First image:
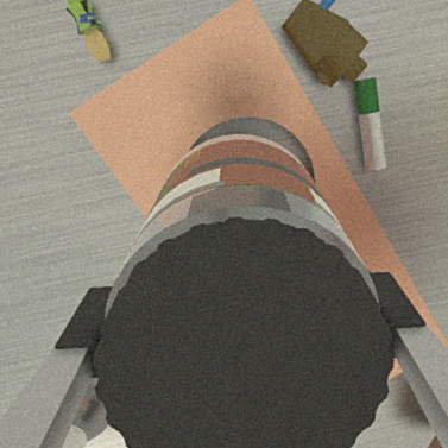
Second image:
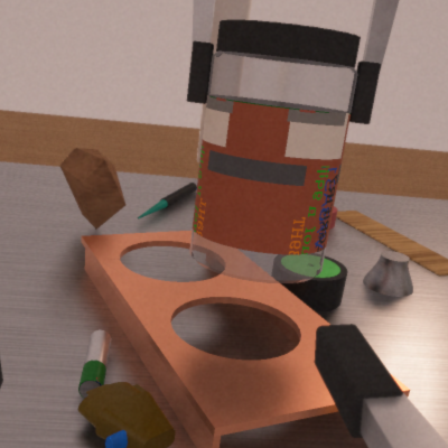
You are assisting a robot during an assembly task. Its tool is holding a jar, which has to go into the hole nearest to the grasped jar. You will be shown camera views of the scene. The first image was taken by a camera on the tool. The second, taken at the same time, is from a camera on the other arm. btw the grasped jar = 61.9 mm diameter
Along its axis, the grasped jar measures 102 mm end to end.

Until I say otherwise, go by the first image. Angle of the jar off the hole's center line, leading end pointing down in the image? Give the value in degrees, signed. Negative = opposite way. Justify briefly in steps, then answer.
Leading end at [240, 211]
50 mm back along its center line: [242, 264]
If it were straight, that would be at [242, 250]
The difference has a component of 14.4 px down in the image
At about 3.17 px/mm, that's 14.4 / 3.17 = 4.5 mm
Its rear end leans asin(4.5 / 50) = 5° that way, so its leading end points up in the image
Answer: -5

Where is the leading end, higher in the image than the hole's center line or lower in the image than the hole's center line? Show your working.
Leading end at [240, 211], hole at [248, 186]
Gap along the axis ≈ 32.2 mm
Pushed straight in, it lands at [239, 195]
Its miss has a component of 8.4 px down in the image
Scale that way ≈ 2.12 px/mm
Offset = 8.4 / 2.12 = 4.0 mm
Answer: lower
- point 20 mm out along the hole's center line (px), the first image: [250, 195]
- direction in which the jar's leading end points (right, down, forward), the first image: [-0.08, -0.35, 0.93]
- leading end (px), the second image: [254, 262]
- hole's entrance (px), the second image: [235, 325]
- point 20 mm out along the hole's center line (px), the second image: [241, 287]
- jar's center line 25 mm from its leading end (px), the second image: [262, 210]
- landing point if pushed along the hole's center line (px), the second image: [245, 323]
